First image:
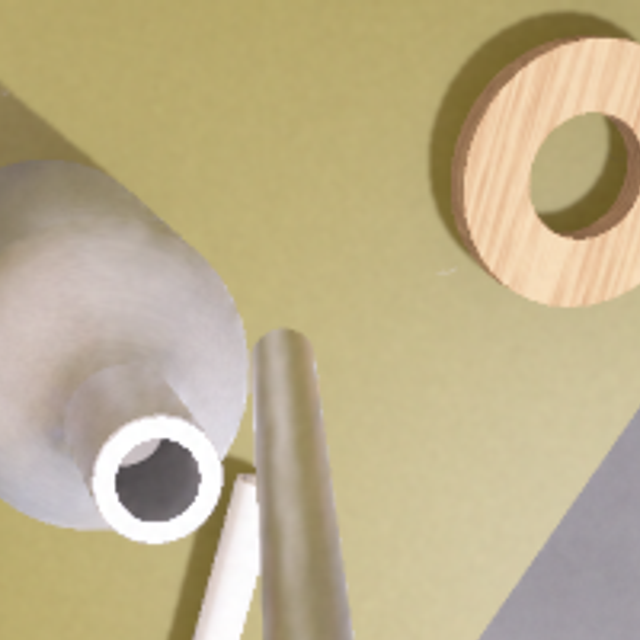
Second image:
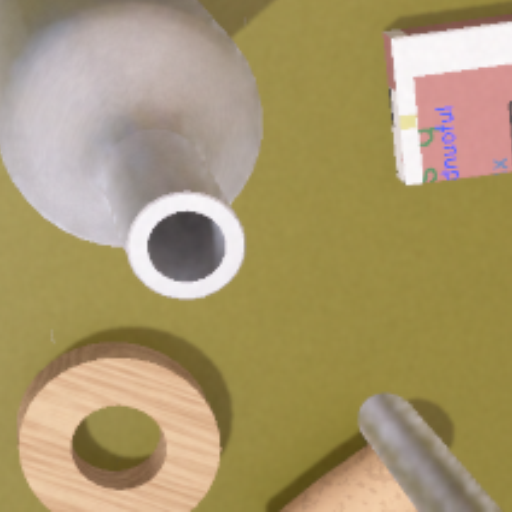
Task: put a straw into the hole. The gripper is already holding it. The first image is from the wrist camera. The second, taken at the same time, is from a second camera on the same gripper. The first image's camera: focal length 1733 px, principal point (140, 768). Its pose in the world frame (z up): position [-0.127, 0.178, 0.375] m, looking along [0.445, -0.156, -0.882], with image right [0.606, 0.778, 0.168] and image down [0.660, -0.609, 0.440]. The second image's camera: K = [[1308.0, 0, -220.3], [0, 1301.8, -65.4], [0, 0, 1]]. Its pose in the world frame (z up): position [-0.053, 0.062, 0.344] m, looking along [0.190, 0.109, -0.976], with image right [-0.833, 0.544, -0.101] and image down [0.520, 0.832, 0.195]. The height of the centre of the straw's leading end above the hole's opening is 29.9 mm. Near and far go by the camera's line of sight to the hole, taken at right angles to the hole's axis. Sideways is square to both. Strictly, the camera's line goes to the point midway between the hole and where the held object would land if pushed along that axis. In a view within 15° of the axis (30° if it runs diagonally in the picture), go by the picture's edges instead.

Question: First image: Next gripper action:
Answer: Tilt the straw's tail end 12° right and 6° up in the image, pivoting on its tip. Move the straw 10 mm left and 24 mm down in the image. Then push it straight in.
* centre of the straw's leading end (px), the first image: (282, 359)
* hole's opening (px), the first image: (157, 481)
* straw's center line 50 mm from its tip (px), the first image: (298, 528)
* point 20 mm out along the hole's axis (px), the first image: (184, 524)
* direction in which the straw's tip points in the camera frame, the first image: [0.04, -0.54, 0.84]
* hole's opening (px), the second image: (186, 246)
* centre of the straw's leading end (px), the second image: (387, 421)
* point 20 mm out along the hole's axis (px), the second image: (213, 302)
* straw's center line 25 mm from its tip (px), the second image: (441, 489)
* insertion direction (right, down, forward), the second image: [0.10, -0.19, 0.98]
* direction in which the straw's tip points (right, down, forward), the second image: [0.19, 0.02, 0.98]
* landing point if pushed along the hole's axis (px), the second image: (324, 321)
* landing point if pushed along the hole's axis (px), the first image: (231, 310)
